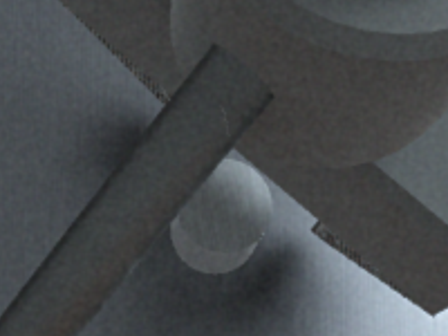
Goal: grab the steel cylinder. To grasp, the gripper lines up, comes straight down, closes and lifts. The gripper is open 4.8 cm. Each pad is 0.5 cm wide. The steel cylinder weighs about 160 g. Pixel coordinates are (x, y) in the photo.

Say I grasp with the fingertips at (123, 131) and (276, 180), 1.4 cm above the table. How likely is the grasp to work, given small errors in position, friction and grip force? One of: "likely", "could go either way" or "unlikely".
unlikely
